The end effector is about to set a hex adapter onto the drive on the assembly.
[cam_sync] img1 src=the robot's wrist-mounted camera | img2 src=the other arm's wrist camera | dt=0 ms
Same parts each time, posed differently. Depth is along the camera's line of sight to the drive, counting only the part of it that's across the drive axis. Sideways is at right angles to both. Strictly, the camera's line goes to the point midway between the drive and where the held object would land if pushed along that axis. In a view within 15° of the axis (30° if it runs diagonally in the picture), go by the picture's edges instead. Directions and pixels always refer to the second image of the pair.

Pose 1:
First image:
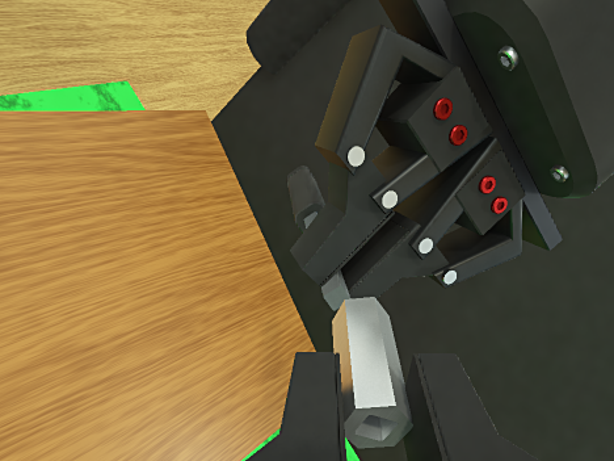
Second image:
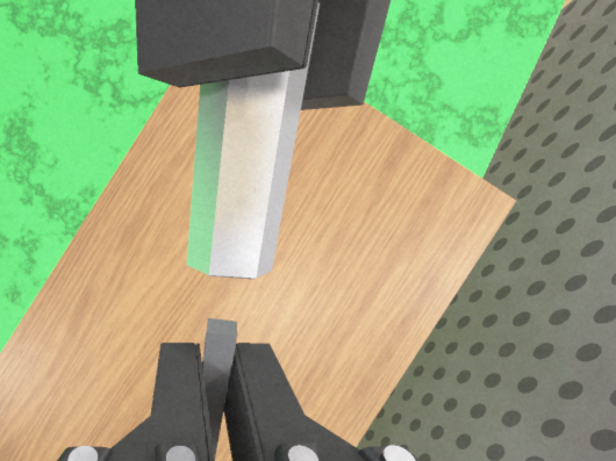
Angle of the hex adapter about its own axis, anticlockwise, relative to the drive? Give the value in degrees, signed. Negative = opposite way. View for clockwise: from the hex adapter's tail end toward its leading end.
+34
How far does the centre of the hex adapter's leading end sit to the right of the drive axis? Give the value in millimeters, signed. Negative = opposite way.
-0.4
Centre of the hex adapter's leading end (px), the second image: (228,269)
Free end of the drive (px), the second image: (222,326)

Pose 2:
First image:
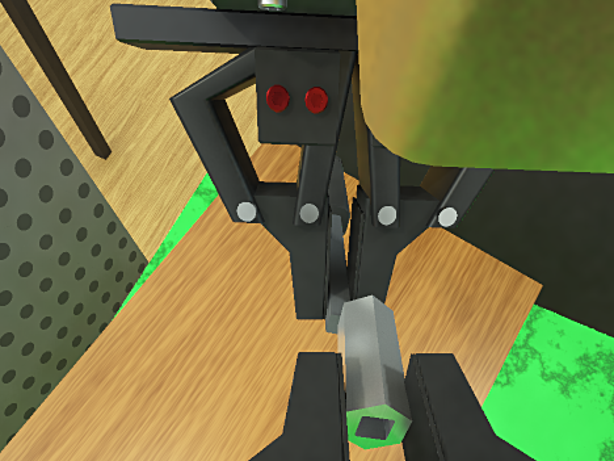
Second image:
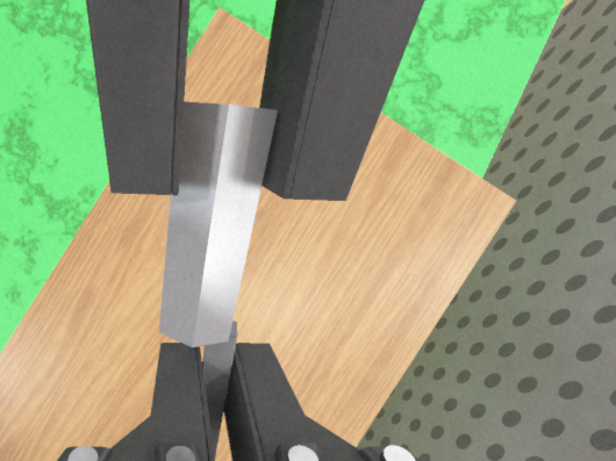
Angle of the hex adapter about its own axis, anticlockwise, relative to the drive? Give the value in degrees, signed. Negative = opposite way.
+3
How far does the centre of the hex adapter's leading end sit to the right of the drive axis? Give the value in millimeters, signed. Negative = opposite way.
-5.6
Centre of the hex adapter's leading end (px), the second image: (193,328)
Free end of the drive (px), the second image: (222,326)

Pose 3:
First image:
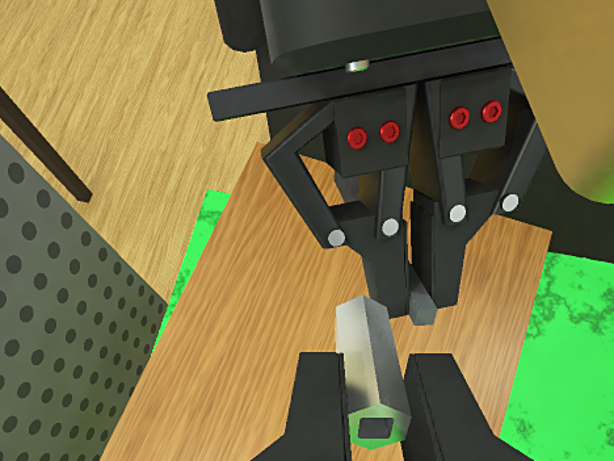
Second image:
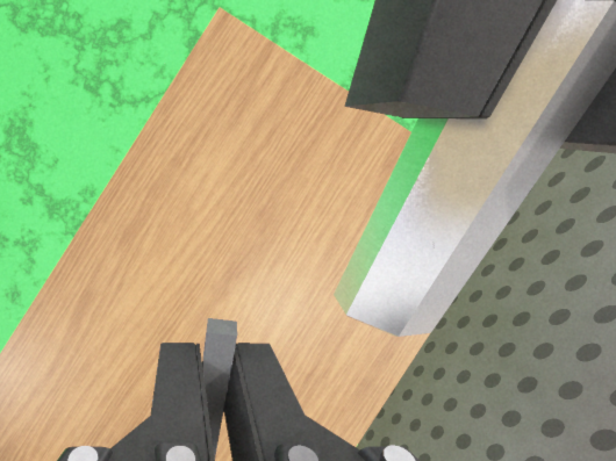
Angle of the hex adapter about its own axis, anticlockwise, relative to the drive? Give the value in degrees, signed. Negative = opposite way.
+1
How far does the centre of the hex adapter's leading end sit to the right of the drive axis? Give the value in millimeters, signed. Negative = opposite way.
+25.8
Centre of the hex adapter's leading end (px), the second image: (378,314)
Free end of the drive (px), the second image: (222,326)

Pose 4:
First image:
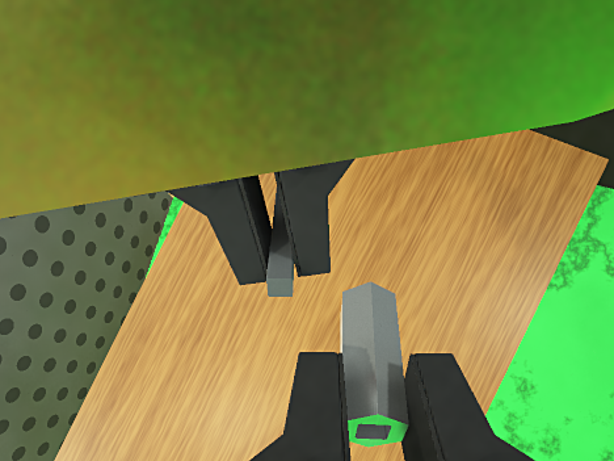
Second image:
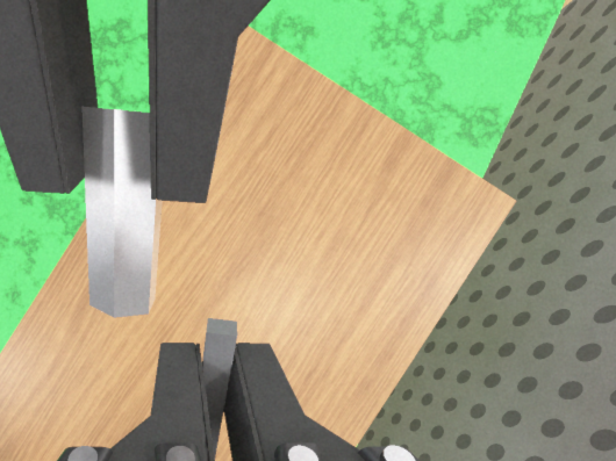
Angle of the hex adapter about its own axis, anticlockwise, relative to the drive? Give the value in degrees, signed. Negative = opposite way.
0
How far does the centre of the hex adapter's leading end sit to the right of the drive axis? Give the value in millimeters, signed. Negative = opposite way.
-21.8
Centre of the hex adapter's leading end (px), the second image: (123,303)
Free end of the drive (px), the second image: (222,326)

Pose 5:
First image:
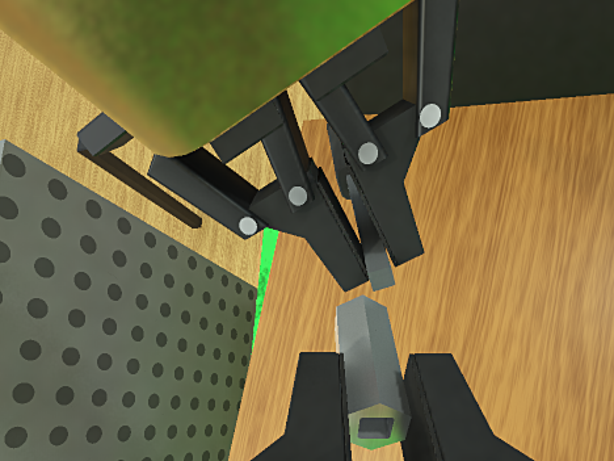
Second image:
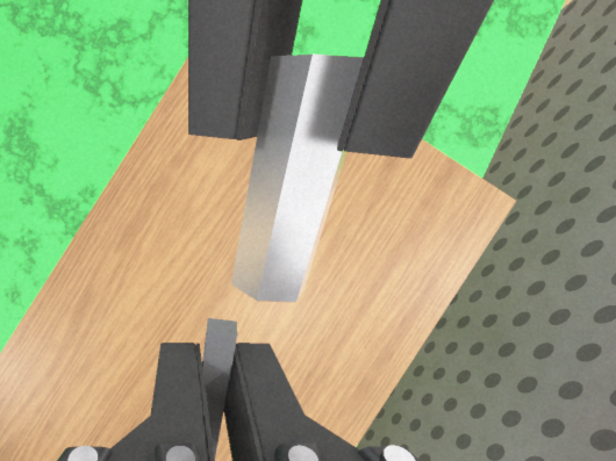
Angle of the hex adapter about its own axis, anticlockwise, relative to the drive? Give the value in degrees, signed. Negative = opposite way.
-21
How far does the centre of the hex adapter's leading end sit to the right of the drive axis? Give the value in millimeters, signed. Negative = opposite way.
+7.7
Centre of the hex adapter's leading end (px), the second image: (267,286)
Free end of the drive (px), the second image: (222,326)

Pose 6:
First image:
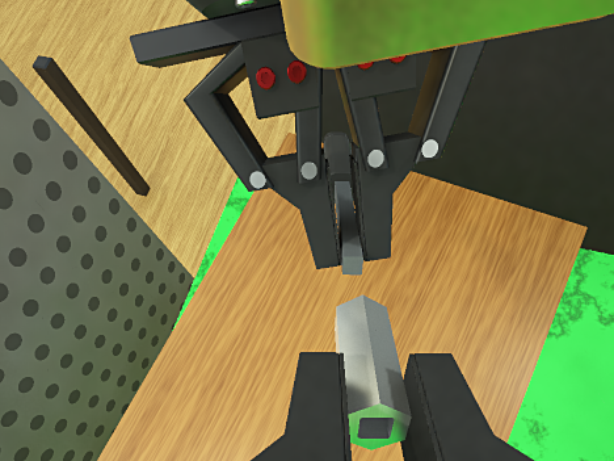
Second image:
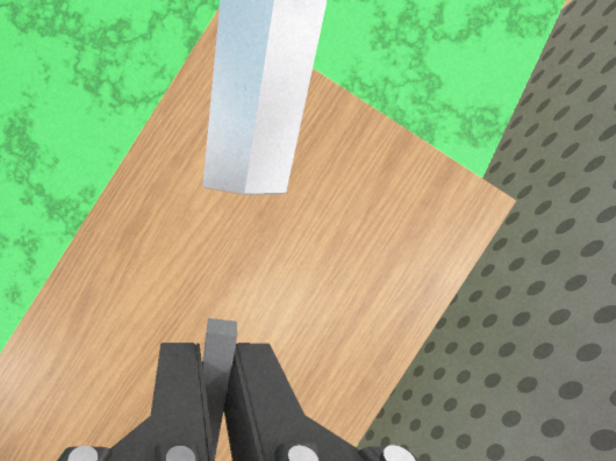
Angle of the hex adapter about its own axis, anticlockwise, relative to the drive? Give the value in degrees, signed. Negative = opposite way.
0
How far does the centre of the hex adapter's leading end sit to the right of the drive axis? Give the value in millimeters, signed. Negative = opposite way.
0.0
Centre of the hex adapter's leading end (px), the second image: (242,187)
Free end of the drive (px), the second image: (222,326)
